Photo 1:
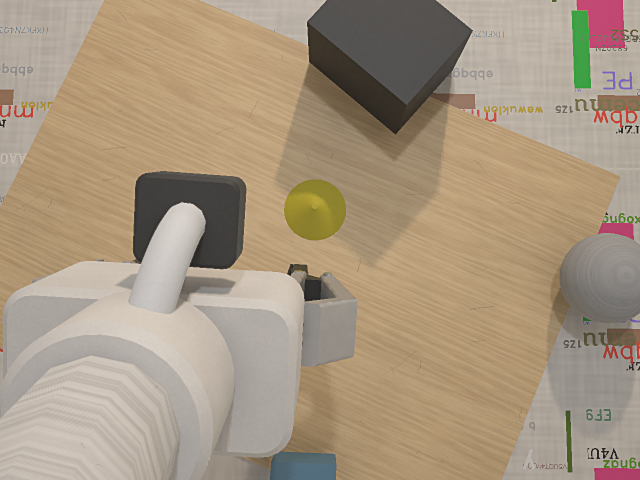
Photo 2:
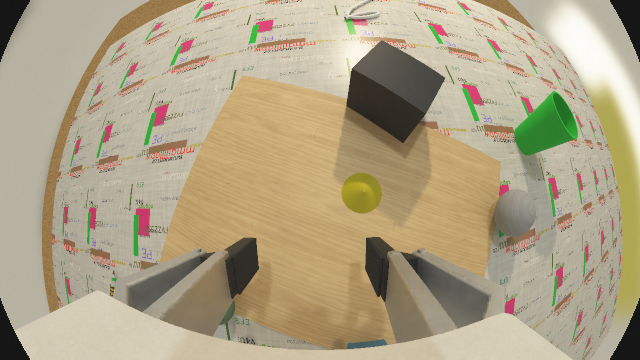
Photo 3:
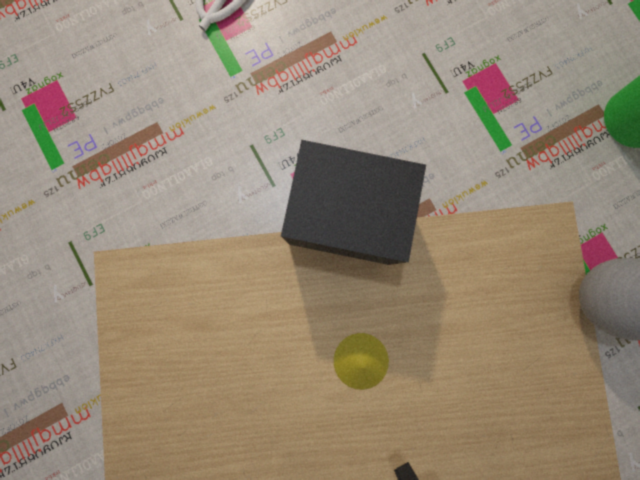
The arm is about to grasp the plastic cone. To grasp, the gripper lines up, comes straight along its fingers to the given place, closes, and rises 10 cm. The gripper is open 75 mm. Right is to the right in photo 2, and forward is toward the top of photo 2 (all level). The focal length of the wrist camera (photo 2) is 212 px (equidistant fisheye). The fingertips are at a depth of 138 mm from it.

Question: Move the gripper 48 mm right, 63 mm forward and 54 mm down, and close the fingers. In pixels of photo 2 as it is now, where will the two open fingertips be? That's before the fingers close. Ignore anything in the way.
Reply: (325, 184) and (399, 182)

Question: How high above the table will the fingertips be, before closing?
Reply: 11 mm

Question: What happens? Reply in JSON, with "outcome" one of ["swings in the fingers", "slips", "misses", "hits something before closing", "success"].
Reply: {"outcome": "slips"}

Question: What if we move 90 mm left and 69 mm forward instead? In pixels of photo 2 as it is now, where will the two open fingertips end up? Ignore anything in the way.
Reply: (171, 163) and (244, 159)

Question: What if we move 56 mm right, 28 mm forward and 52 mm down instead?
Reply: (335, 219) and (410, 216)

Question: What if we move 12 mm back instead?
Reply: (257, 270) and (365, 271)

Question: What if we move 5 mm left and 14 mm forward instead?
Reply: (251, 234) and (357, 234)

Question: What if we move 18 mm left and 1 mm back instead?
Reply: (234, 252) and (339, 255)

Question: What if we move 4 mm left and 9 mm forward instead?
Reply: (253, 241) and (360, 241)

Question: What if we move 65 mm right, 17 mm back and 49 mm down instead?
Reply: (344, 268) and (420, 261)

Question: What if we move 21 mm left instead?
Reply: (230, 251) and (334, 254)
